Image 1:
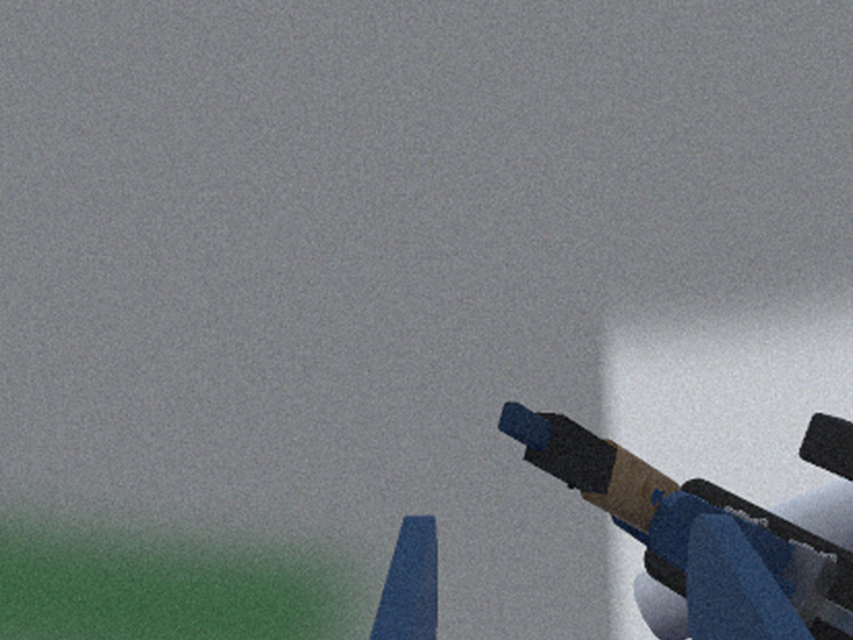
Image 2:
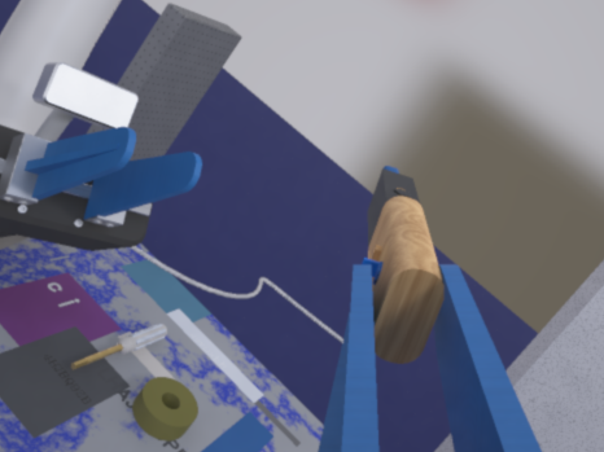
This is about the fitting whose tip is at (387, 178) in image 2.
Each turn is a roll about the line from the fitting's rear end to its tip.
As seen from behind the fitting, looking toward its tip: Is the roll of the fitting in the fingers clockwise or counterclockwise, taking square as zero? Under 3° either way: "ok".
clockwise

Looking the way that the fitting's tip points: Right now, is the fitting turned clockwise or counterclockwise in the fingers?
clockwise

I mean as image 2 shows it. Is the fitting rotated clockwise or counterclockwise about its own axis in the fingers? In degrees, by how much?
clockwise, 18°

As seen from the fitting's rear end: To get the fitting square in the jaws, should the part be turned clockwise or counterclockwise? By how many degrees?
counterclockwise, 18°
